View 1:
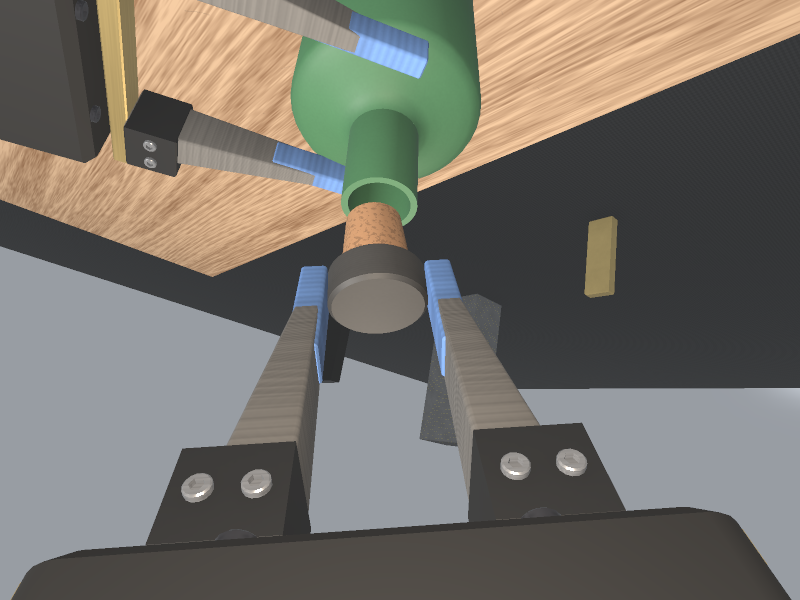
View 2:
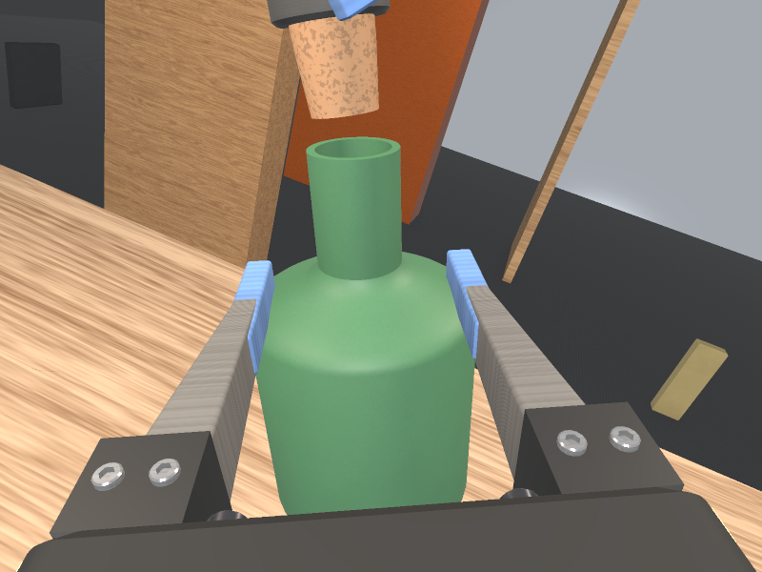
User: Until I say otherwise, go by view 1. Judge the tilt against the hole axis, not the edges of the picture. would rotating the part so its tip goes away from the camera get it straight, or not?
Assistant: no
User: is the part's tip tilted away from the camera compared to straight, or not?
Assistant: yes
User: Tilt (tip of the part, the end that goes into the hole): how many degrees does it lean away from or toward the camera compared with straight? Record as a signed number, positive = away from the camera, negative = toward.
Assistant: 3.7°
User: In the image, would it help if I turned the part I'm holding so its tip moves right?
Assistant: Yes
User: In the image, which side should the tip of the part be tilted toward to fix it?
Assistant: Right
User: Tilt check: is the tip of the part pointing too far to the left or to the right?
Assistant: left
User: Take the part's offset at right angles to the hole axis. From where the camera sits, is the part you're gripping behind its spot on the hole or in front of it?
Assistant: In front
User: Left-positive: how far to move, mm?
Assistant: -1.3 mm
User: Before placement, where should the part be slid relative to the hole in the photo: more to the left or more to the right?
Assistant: It should be slid more to the right.
